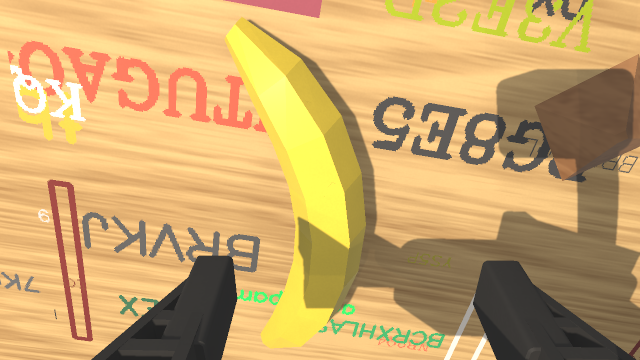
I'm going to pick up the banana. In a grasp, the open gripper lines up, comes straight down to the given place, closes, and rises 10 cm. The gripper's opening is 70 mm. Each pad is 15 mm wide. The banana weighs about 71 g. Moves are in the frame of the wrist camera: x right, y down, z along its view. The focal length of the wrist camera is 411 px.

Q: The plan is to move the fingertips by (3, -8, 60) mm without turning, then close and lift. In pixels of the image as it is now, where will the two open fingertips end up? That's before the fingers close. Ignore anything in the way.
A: (270, 227) and (430, 230)

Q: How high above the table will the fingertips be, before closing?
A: 10 mm

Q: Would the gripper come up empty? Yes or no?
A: No
